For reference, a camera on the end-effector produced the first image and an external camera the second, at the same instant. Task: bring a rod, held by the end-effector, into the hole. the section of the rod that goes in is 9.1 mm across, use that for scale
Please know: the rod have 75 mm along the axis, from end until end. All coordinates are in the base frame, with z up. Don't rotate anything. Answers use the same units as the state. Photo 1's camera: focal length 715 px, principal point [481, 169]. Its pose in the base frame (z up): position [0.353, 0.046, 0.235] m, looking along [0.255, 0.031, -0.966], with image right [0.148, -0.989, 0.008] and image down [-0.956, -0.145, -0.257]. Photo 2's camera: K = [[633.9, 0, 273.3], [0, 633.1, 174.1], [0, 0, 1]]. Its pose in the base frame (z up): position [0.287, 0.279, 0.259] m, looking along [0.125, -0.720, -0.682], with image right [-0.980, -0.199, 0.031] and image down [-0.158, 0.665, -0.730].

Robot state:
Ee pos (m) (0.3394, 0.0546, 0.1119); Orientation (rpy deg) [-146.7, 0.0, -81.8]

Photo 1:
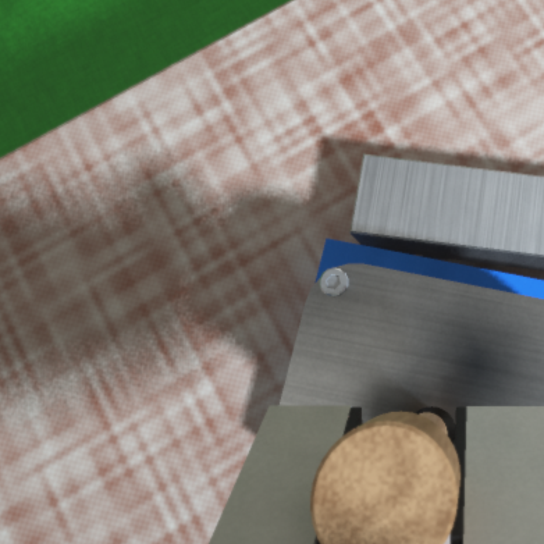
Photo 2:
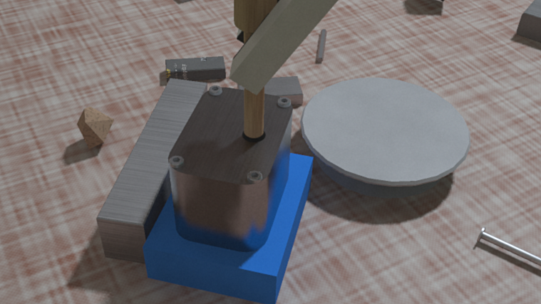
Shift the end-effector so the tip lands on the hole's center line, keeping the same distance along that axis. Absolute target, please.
(0.3395, 0.0537, 0.1119)
